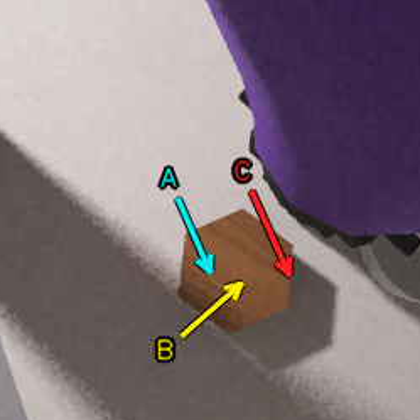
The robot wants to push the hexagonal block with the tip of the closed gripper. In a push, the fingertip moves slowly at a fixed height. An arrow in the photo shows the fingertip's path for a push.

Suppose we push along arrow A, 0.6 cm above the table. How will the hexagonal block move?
It slides, and turns counterclockwise by about 25° (seen from above).
